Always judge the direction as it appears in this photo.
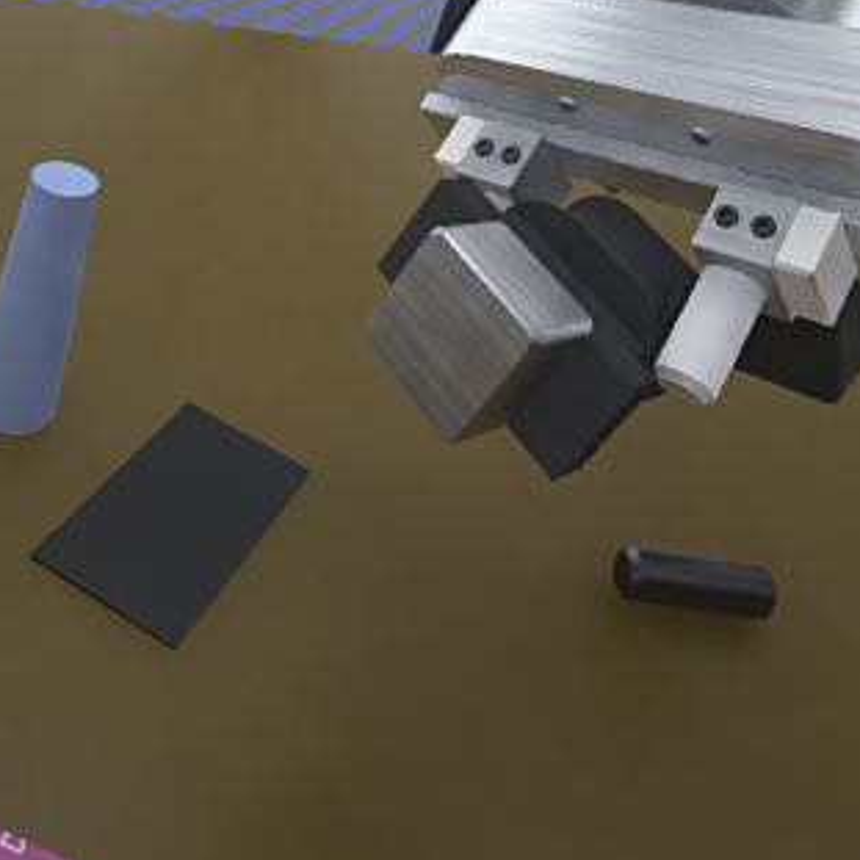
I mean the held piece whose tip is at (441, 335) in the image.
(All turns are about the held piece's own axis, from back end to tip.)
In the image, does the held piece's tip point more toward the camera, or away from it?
Toward

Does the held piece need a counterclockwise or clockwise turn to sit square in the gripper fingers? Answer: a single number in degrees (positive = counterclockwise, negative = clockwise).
+28.7
